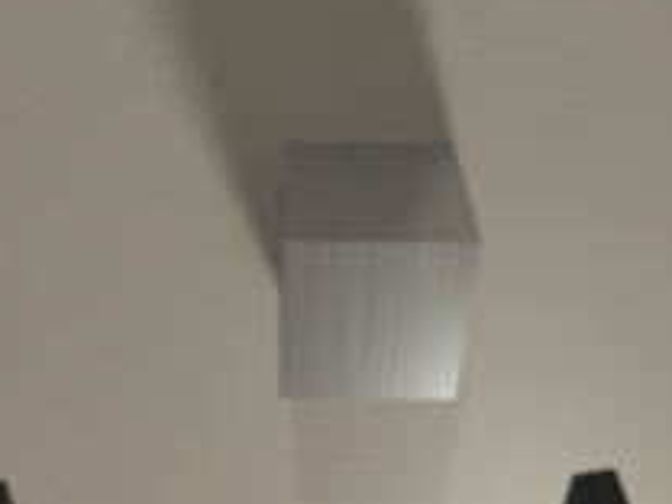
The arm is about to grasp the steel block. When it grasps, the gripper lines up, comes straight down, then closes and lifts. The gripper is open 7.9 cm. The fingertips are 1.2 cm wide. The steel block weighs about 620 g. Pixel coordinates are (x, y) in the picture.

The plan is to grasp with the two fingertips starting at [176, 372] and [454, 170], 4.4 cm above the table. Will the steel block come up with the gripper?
No.
